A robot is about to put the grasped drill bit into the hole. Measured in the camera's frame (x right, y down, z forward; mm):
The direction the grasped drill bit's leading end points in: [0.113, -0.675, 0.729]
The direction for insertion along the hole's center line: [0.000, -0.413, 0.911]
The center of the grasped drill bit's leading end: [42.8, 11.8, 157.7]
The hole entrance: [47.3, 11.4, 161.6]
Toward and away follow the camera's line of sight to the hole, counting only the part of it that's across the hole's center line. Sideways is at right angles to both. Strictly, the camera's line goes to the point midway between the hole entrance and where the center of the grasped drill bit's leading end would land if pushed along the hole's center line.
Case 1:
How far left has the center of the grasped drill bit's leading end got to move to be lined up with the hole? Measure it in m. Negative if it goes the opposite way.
-0.0033

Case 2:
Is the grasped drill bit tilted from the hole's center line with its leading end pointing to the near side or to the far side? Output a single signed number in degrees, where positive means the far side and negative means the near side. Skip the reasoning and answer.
-12.8

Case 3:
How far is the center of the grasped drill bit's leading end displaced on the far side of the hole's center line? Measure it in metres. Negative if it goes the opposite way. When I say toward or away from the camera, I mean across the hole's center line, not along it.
-0.0033

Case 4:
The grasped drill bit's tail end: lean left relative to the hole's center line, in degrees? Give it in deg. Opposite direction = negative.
+14.9
